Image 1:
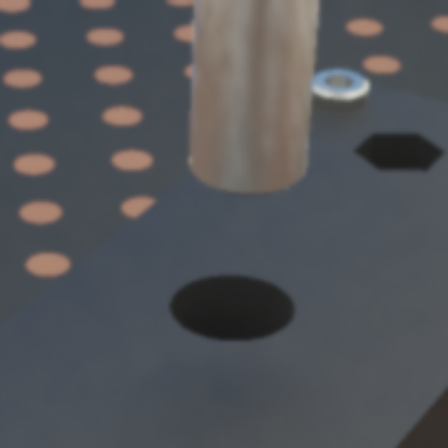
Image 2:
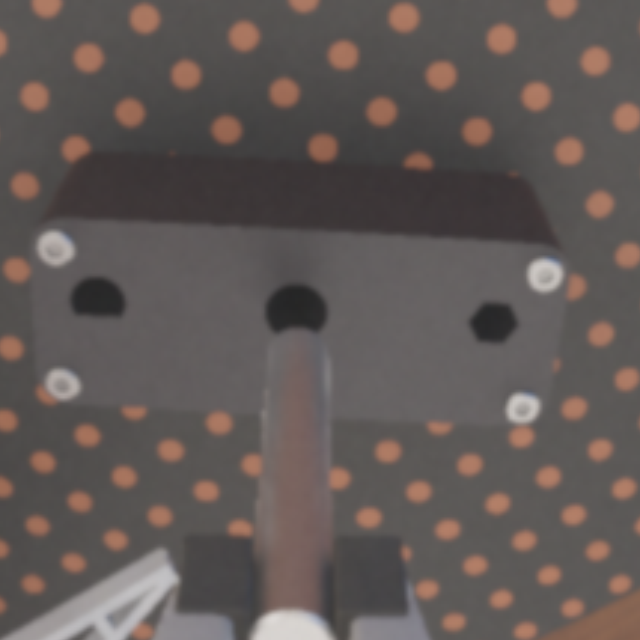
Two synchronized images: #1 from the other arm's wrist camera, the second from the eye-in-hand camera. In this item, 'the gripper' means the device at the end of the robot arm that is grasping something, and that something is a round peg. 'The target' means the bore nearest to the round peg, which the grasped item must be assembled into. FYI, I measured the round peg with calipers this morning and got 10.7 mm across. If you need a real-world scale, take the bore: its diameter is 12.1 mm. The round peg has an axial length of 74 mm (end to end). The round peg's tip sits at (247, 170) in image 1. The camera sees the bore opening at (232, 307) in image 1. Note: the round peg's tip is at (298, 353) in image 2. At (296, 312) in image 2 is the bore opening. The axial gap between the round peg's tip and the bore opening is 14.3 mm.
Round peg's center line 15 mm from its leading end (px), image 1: (255, 11)
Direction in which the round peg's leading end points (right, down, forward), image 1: [-0.01, 0.74, 0.67]
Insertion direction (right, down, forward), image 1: [-0.01, 0.74, 0.67]
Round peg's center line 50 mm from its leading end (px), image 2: (294, 526)
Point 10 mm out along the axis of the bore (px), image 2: (295, 338)
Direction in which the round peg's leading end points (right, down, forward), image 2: [0.00, -0.48, 0.88]
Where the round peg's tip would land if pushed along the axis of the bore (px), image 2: (299, 315)
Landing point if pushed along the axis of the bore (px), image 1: (241, 306)
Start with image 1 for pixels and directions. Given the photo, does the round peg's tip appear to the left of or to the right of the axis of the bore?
Right
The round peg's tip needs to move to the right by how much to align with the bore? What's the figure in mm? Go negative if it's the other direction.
-0.9
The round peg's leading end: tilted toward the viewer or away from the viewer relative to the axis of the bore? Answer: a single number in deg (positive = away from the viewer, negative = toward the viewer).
0
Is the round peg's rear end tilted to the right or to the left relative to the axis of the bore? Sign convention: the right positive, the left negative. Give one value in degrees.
0
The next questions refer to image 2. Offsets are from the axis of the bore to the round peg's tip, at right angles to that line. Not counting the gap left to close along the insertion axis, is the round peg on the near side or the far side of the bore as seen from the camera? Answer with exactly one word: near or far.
far
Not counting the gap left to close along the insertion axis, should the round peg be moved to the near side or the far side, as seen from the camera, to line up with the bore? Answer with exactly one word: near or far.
near
